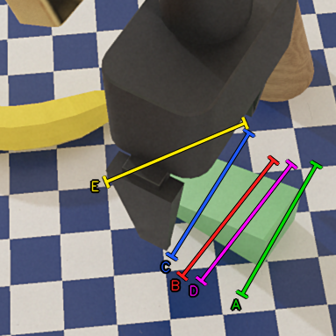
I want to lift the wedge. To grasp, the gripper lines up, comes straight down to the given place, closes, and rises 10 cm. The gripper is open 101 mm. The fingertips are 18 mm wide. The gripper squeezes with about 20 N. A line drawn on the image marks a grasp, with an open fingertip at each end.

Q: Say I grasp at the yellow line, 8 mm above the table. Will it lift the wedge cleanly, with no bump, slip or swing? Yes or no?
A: No
